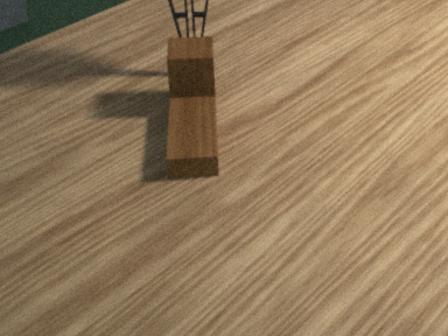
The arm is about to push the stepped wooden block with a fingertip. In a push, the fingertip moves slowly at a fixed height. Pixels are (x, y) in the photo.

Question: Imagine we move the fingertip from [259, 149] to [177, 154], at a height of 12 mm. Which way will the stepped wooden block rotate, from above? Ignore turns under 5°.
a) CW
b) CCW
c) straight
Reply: a
